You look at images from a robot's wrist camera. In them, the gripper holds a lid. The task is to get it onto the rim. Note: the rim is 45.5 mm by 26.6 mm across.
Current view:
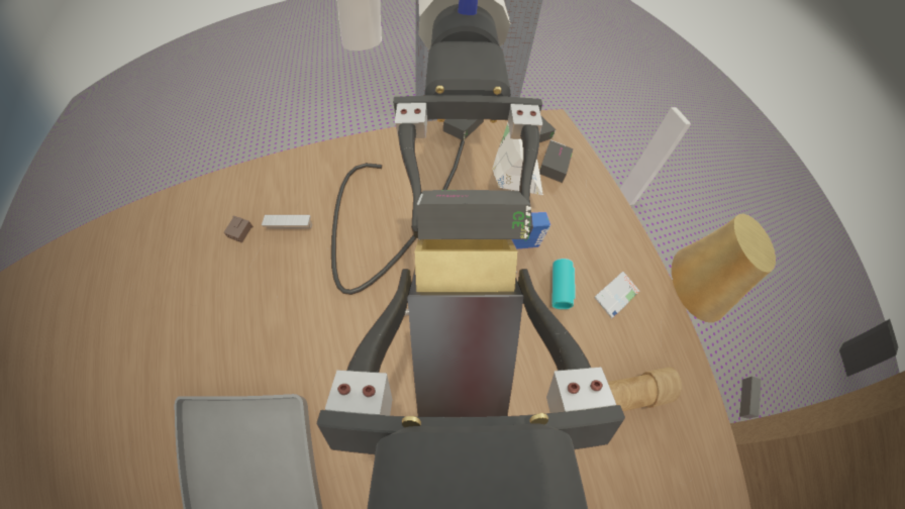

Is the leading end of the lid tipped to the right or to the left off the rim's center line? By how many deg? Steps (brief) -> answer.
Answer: Leading end at [472, 229]
10 mm back along its center line: [472, 209]
If it were straight, that would be at [472, 209]
The difference has a component of 0.1 px to the left
At about 2.09 px/mm, that's 0.1 / 2.09 = 0.0 mm
Its tail end leans asin(0.0 / 10) = 0° that way
Final answer: 0°
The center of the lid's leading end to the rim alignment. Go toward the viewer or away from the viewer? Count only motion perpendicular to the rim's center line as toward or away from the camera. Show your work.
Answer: Leading end at [472, 229], rim at [465, 241]
Gap along the axis ≈ 4.4 mm
Pushed straight on, it lands at [471, 237]
Its miss has a component of 3.8 px away from the viewer
Scale that way ≈ 0.68 px/mm
Offset = 3.8 / 0.68 = 5.6 mm
Final answer: toward
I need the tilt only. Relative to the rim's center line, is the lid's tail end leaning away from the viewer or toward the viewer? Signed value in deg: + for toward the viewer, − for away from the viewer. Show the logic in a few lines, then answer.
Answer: Leading end at [472, 229]
10 mm back along its center line: [472, 209]
If it were straight, that would be at [472, 209]
The difference has a component of 0.0 px toward the viewer
At about 0.51 px/mm, that's 0.0 / 0.51 = 0.0 mm
Its tail end leans asin(0.0 / 10) = 0° that way
Final answer: 0
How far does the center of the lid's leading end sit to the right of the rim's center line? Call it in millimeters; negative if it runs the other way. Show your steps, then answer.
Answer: Leading end at [472, 229], rim at [465, 241]
Gap along the axis ≈ 4.4 mm
Pushed straight on, it lands at [471, 237]
Its miss has a component of 6.5 px to the right
Scale that way ≈ 2.07 px/mm
Offset = 6.5 / 2.07 = 3.1 mm
Final answer: 3.1
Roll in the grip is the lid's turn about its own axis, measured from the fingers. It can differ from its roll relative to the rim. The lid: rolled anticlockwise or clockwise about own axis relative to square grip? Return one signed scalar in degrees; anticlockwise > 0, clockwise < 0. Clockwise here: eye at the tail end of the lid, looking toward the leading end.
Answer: 0
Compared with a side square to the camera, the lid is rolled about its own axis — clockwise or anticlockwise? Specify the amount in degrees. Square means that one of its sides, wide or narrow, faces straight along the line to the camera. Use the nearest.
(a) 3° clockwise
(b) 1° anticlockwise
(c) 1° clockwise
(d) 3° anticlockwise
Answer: d
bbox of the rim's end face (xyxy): [414, 232, 517, 251]
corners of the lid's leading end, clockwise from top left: [423, 220], [516, 220], [528, 239], [418, 239]
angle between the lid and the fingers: 45°
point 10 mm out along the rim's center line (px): [465, 221]
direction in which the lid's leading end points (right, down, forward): [0.00, 0.93, 0.38]
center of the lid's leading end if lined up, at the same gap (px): [465, 232]
